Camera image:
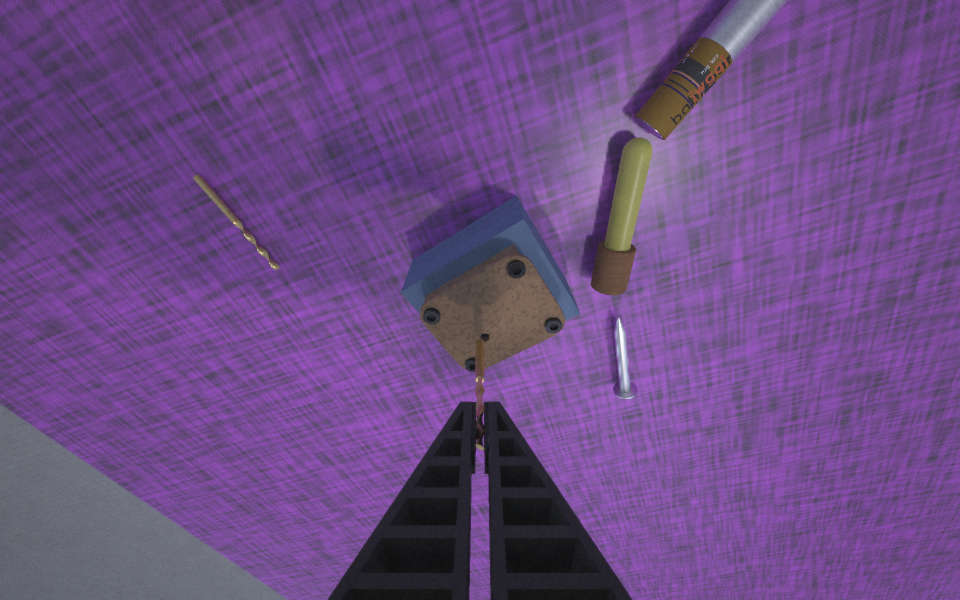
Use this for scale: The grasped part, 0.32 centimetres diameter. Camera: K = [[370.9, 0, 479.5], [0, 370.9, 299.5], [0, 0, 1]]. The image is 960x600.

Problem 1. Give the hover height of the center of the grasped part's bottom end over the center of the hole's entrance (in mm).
3 mm
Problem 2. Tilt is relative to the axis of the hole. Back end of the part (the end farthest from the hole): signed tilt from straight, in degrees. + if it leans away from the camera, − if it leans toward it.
-1.7°
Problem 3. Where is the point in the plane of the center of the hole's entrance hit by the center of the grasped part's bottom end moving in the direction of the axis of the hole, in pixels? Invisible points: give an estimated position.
(480, 337)
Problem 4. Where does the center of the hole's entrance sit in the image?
(484, 337)
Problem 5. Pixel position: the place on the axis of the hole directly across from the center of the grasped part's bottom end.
(485, 342)
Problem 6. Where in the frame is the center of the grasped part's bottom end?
(480, 342)
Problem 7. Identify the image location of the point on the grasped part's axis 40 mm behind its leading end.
(480, 423)
